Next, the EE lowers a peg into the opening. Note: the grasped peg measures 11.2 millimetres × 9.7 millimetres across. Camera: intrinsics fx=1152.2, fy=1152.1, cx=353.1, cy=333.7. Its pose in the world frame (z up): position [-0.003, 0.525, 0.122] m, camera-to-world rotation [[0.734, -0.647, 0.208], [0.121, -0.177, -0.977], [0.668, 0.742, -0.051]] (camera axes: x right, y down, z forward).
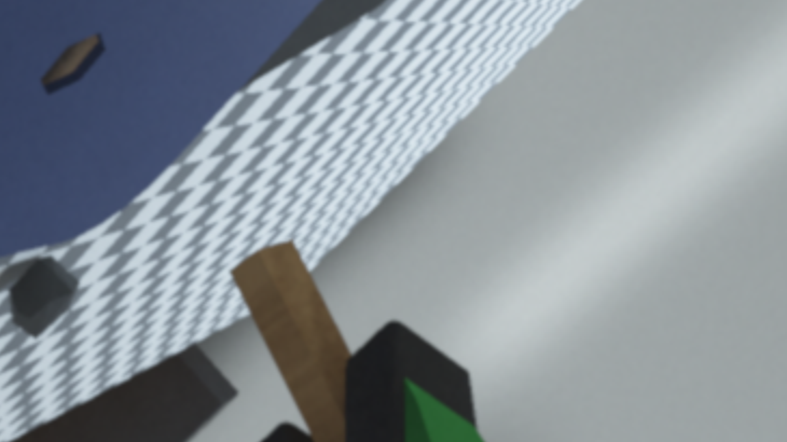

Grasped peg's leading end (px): (263, 260)
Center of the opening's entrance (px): (73, 64)
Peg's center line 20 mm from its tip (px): (327, 386)
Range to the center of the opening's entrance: 16.6 cm
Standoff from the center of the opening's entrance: 36.9 mm
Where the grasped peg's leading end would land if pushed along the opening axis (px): (89, 66)
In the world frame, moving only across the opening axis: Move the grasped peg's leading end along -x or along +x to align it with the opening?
-x
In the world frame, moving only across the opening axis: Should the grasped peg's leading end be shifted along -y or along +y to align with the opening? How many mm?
+y, 4.0 mm
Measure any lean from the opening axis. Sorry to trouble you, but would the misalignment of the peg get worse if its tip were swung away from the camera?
Yes
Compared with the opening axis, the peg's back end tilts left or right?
Left
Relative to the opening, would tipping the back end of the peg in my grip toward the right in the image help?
Yes
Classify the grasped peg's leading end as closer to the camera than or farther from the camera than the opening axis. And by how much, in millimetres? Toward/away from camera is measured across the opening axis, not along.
Farther, 4.3 mm
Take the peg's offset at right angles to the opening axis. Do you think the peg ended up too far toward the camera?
No
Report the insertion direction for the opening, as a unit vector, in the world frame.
[0.00, 0.00, -1.00]
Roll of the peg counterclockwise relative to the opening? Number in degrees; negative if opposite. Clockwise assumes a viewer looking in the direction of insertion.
5
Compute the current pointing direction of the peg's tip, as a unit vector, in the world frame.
[0.27, -0.10, -0.96]
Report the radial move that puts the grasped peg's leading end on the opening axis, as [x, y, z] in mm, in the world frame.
[-2.2, 4.0, 0.0]
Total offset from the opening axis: 4.5 mm
